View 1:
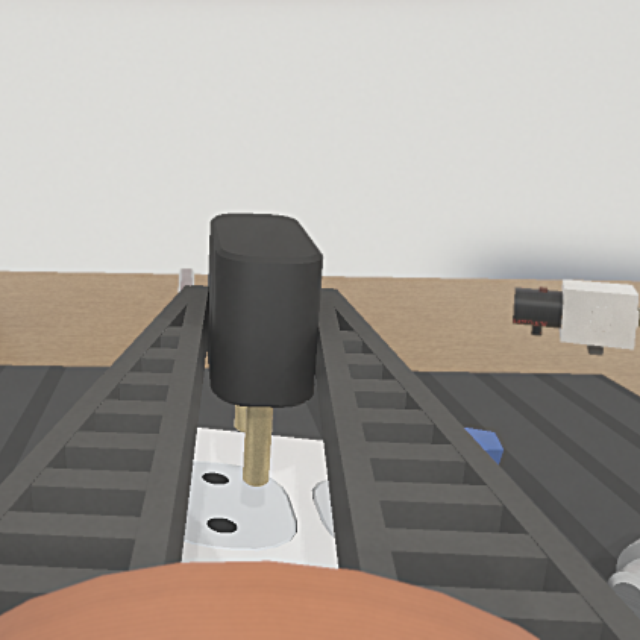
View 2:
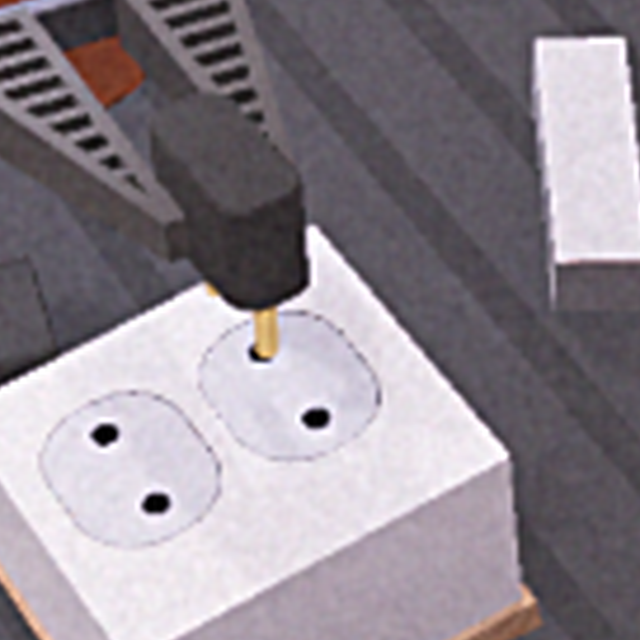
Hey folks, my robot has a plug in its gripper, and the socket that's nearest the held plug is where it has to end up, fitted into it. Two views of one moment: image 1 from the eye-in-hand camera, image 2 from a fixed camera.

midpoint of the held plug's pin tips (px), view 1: (250, 453)
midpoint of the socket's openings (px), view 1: (218, 500)
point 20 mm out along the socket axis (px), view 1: (232, 398)
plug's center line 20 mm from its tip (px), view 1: (256, 346)
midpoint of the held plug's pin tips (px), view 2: (242, 321)
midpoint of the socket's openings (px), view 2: (289, 384)
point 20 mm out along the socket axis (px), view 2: (277, 313)
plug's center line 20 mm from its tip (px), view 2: (233, 237)
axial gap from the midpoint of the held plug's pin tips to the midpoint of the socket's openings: 13 mm
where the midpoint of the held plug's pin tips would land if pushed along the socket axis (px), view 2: (251, 366)
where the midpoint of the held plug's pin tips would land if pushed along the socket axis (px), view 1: (241, 522)
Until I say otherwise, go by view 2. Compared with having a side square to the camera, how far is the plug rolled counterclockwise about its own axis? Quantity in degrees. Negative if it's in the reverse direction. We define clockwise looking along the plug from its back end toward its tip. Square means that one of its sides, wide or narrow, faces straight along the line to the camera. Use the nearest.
25
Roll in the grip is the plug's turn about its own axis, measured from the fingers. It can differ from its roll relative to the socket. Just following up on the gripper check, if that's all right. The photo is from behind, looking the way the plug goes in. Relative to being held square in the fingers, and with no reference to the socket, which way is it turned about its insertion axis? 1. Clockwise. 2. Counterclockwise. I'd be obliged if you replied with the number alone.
2
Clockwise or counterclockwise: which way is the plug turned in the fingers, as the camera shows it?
counterclockwise
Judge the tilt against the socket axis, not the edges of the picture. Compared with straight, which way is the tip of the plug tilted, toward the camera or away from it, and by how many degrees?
Toward the camera, 7°
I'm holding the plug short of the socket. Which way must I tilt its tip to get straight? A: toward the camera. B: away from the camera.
B
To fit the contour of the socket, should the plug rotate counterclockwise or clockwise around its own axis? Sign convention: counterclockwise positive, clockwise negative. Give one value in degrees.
0
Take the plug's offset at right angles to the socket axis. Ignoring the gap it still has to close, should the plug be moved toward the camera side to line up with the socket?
Yes
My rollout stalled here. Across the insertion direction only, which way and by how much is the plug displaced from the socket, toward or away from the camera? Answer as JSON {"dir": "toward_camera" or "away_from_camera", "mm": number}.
{"dir": "away_from_camera", "mm": 6}
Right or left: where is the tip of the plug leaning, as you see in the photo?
left
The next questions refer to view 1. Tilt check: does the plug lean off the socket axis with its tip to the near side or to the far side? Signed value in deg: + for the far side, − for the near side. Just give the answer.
6
